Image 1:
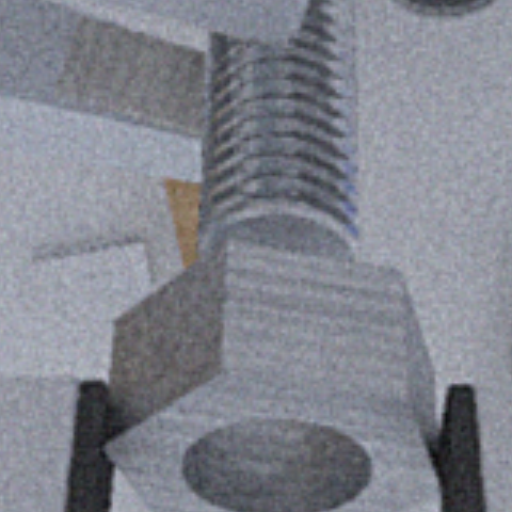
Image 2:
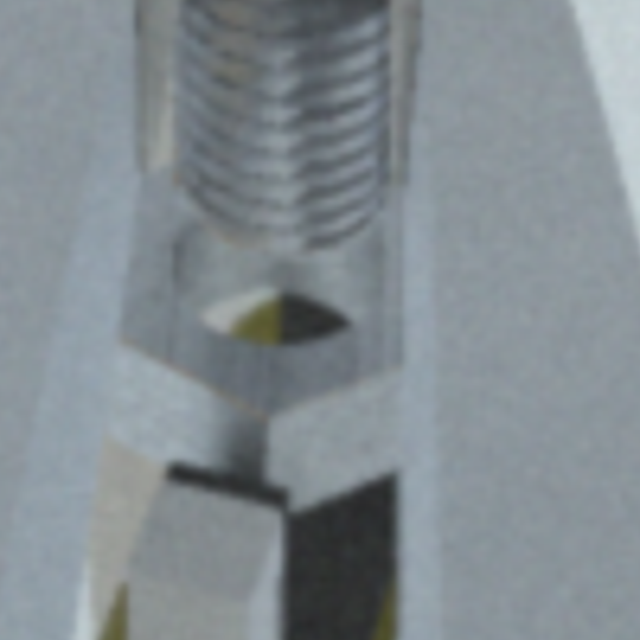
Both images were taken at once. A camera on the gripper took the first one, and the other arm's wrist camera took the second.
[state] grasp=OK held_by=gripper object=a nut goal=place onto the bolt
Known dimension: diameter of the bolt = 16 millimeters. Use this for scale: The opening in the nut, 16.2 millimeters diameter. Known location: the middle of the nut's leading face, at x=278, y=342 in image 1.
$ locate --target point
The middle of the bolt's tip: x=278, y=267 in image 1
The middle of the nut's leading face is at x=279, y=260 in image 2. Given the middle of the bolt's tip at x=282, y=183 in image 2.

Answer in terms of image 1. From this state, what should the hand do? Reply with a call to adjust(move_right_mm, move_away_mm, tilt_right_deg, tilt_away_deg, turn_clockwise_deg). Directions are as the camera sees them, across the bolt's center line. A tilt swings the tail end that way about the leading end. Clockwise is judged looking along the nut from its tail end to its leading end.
adjust(-0.1, 0.0, 0, 0, 0)
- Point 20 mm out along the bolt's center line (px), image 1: x=276, y=447
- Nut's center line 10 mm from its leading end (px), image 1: x=277, y=435
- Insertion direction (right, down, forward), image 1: [0.00, -0.84, 0.54]
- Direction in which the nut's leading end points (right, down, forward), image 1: [0.00, -0.84, 0.54]
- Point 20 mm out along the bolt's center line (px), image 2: x=276, y=352
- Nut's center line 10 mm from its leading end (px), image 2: x=276, y=341
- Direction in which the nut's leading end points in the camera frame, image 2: [0.04, -0.78, -0.62]
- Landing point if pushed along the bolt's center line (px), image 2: x=282, y=182
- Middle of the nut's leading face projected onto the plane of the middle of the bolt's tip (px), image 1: x=279, y=267
